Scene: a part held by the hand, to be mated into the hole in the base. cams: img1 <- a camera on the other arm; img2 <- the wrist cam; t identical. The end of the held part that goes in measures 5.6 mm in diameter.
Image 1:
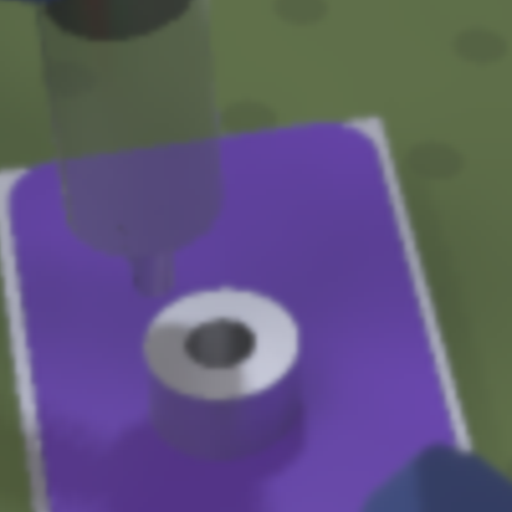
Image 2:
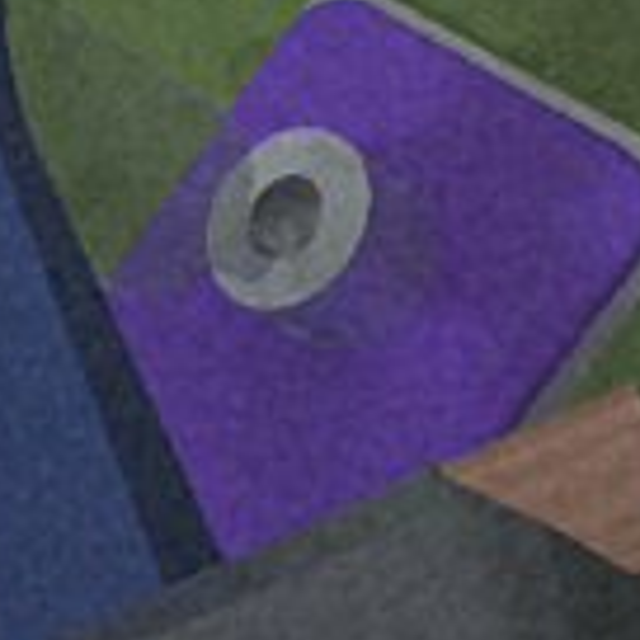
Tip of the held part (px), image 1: (153, 282)
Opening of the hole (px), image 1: (220, 343)
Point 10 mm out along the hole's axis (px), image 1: (218, 278)
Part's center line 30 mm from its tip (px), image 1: (128, 71)
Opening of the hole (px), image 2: (284, 216)
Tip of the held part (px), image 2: (253, 257)
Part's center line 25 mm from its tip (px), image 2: (60, 134)
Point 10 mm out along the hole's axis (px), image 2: (212, 169)
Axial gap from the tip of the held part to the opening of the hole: 7.0 mm
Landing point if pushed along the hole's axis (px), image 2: (304, 289)
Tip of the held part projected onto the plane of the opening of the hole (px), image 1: (157, 327)
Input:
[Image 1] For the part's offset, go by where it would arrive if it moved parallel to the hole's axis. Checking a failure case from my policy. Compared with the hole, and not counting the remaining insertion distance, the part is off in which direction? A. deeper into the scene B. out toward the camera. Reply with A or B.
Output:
A
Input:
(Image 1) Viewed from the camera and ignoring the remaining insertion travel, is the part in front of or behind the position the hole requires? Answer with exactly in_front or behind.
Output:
behind
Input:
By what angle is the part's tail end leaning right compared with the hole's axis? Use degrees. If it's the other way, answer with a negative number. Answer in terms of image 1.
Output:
-2.0
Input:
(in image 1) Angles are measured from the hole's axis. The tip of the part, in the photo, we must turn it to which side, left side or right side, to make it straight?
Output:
left
